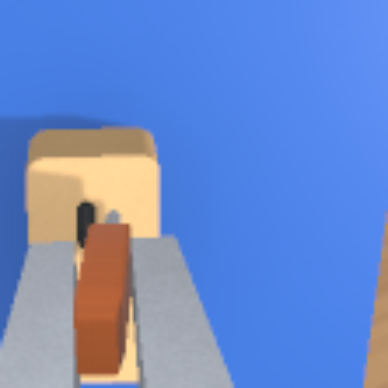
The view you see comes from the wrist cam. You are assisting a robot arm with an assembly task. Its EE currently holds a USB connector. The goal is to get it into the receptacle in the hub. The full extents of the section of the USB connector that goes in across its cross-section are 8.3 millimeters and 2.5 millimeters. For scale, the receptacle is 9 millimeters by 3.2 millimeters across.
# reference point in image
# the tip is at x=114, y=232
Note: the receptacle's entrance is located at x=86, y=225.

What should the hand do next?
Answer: Tilt the USB connector's back end 6 degrees to the right, pivoting on its tip. Shift the USB connector 4.6 mm to the left. Then push it straight in.
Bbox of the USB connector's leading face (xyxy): [106, 209, 122, 254]
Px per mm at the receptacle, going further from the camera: 5.3
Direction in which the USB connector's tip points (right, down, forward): [0.14, -0.44, 0.88]
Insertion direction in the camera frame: [0.04, -0.45, 0.89]
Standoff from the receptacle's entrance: 2.9 mm
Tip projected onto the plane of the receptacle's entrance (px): x=113, y=224
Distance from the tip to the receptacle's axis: 4.6 mm
